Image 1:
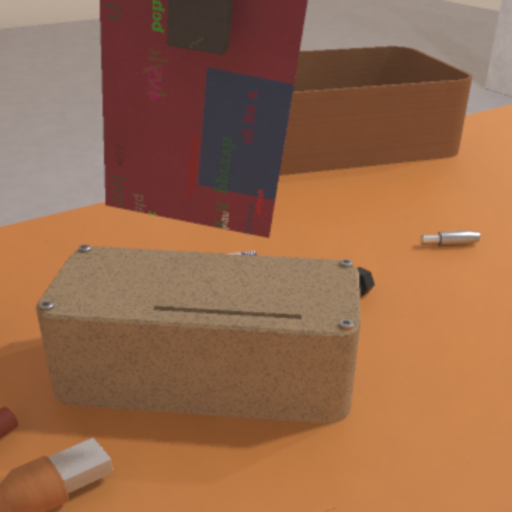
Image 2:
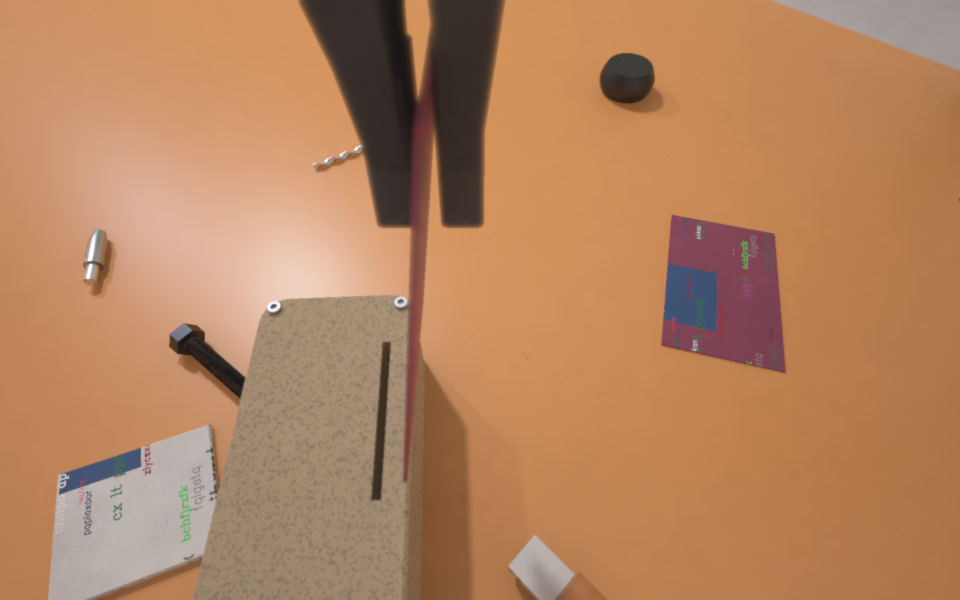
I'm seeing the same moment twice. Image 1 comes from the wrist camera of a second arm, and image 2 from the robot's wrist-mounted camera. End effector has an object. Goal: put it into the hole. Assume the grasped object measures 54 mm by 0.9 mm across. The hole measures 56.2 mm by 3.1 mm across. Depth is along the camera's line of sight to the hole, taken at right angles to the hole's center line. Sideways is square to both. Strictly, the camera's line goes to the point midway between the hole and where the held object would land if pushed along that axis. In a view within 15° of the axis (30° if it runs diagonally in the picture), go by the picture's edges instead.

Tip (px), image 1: (187, 221)
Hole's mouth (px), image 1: (226, 312)
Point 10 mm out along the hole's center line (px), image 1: (226, 289)
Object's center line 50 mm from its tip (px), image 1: (197, 63)
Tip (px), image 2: (414, 381)
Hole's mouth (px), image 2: (381, 413)
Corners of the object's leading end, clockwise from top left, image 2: (419, 307), (422, 308), (407, 476), (403, 476)
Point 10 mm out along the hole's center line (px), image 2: (377, 401)
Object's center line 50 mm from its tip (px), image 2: (422, 231)
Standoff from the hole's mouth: 43 mm
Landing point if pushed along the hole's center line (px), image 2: (428, 440)
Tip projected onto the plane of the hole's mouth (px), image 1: (193, 333)

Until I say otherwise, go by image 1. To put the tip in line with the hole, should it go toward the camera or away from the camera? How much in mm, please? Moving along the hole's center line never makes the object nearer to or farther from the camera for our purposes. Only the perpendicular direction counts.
Away, 14 mm

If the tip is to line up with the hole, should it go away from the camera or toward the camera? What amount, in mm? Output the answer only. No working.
Away, 14 mm

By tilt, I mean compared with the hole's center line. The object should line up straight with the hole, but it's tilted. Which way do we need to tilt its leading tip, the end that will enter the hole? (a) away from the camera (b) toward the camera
b

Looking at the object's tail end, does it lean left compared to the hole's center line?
No

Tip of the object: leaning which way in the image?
Left

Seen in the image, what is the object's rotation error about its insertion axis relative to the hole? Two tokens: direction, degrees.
clockwise 3

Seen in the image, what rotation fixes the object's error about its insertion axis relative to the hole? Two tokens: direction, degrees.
anticlockwise 3
